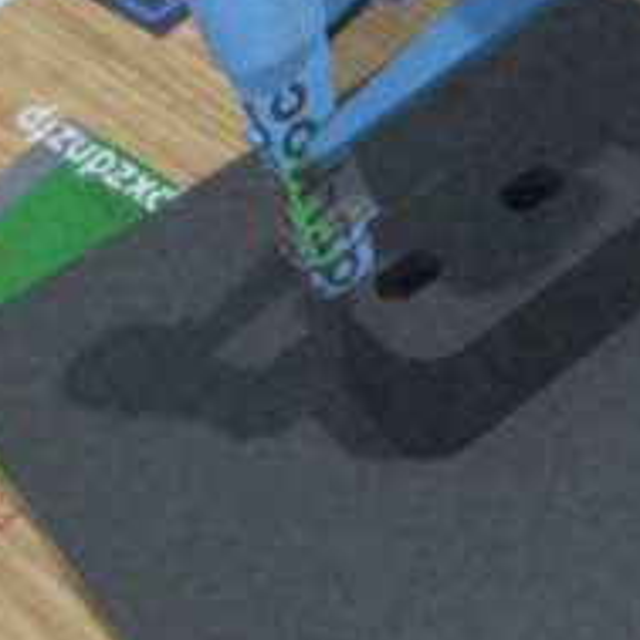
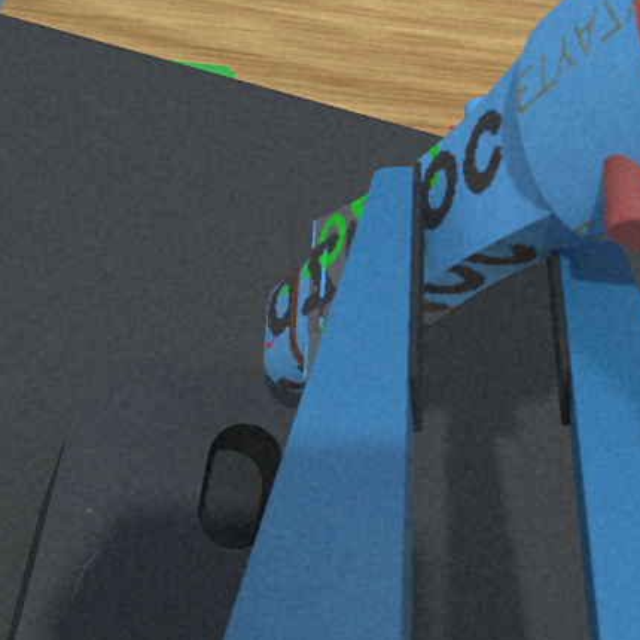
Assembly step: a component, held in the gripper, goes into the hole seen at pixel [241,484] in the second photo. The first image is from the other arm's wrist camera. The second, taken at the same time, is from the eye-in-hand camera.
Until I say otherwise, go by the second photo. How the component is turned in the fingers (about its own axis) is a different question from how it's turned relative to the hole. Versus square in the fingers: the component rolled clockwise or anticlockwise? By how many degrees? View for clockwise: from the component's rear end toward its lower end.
2.4° clockwise

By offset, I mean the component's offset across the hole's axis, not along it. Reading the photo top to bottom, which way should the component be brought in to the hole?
Toward the bottom

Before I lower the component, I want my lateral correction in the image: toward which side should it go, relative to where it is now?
The left.

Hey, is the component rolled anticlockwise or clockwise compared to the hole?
anticlockwise

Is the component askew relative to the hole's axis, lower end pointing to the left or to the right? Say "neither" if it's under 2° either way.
left

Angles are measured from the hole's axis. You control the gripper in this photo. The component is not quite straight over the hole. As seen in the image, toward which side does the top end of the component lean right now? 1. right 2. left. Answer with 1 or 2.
1
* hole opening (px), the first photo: (407, 275)
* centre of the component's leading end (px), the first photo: (343, 272)
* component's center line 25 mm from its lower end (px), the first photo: (308, 160)
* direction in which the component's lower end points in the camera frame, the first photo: [0.19, 0.78, 0.59]
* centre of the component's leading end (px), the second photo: (293, 337)
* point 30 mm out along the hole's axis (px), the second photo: (315, 387)
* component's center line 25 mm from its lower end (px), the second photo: (419, 244)
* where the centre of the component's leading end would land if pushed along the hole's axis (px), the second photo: (268, 375)
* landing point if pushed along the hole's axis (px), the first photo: (349, 311)

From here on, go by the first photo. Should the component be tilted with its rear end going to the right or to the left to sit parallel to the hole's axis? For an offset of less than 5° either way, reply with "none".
right

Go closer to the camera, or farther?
Farther.

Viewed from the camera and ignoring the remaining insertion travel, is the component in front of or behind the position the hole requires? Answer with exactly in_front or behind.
in_front
